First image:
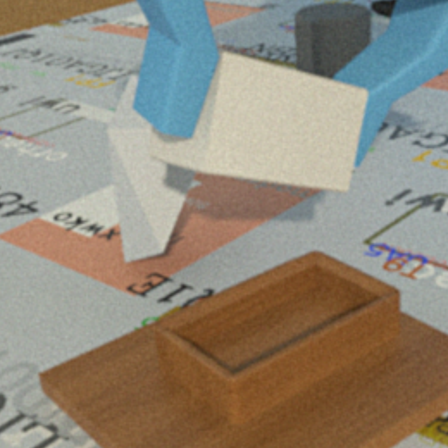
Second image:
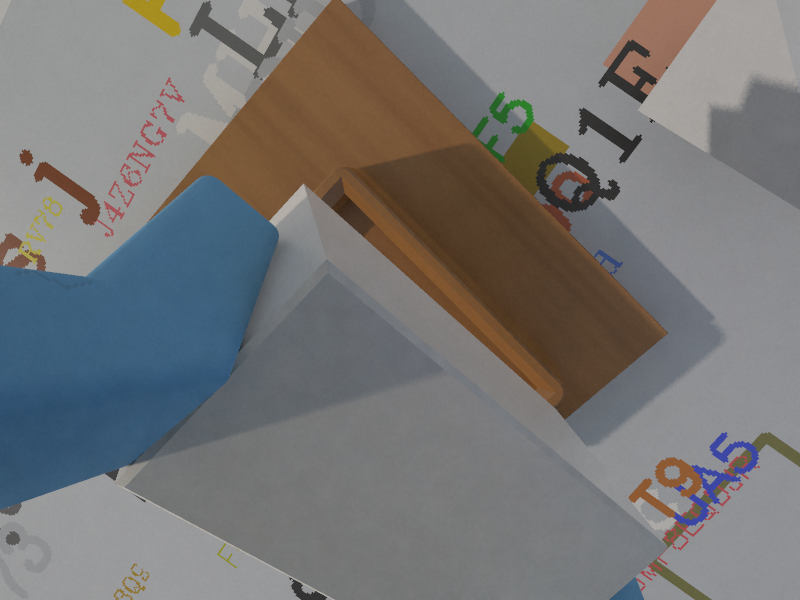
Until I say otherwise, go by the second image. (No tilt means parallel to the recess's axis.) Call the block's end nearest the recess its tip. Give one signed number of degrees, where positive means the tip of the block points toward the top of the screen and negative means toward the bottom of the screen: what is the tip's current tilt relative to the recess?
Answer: 12
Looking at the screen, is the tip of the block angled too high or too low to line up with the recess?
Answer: Too high
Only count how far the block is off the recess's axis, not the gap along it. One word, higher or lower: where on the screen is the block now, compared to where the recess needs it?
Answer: higher
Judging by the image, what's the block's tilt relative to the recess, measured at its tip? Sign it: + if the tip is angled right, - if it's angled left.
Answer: -21°
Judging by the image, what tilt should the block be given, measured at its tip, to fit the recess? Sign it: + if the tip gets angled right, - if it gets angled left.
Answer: 21°
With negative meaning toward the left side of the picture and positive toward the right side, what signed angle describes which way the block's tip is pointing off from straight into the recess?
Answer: -21°
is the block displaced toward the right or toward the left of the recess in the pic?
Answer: toward the right
